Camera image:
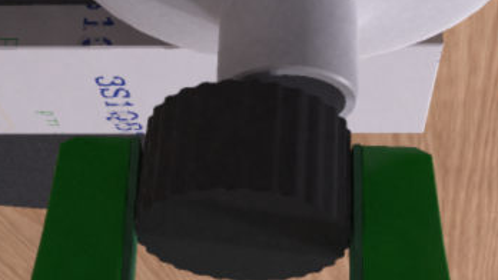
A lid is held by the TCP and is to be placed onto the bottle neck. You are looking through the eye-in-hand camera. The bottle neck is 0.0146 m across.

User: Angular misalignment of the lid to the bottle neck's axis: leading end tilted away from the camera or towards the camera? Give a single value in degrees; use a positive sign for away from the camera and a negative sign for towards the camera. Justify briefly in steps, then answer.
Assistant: Leading end at (248, 137)
10 mm back along its center line: (242, 225)
If it were straight, that would be at (246, 230)
The difference has a component of 3.9 px towards the camera
At about 3.47 px/mm, that's 3.9 / 3.47 = 1.1 mm
Its rear end leans asin(1.1 / 10) = 6° that way, so its leading end points away from the camera
Answer: 6

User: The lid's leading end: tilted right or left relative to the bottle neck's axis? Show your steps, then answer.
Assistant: Leading end at (248, 137)
10 mm back along its center line: (242, 225)
If it were straight, that would be at (246, 230)
The difference has a component of 3.3 px left
At about 10.3 px/mm, that's 3.3 / 10.3 = 0.3 mm
Its rear end leans asin(0.3 / 10) = 2° that way, so its leading end points right
Answer: Right

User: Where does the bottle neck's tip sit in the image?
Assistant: (287, 102)

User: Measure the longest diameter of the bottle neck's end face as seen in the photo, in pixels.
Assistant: 143 px

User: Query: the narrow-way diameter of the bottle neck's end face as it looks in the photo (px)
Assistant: 65 px

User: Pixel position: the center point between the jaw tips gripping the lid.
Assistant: (246, 149)

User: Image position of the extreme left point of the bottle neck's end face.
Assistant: (215, 101)

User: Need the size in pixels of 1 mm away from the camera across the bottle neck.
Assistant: 4.4

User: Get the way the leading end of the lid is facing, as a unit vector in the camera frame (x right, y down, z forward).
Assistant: [0.06, -0.88, 0.47]

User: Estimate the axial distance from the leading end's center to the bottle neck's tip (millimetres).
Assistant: 3.7 mm

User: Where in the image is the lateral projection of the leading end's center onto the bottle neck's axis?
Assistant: (286, 135)

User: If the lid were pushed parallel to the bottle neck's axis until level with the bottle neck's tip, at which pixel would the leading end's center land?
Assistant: (249, 104)
